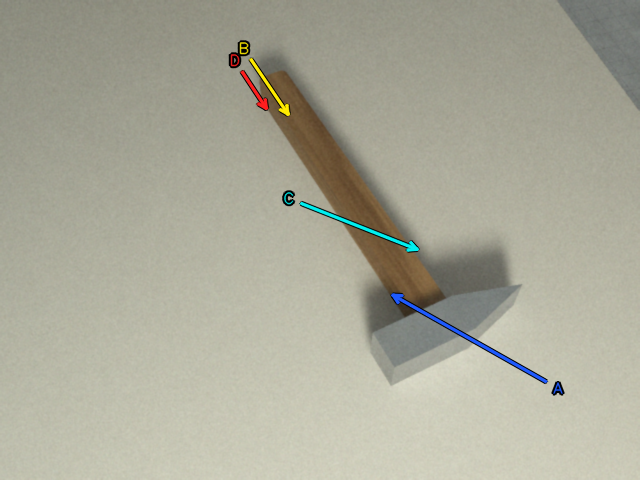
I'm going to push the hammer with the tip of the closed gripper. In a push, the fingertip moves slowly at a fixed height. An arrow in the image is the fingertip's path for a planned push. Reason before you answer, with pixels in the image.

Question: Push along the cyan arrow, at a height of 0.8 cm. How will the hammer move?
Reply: Center of mass: (423, 310)
Path: (301, 203) to (416, 249)
Looking along the push, its line passes 3.8 cm left of the center of mass.
Pushing on the left turns it clockwise.
Answer: It slides, and turns clockwise by about 30° (seen from above).
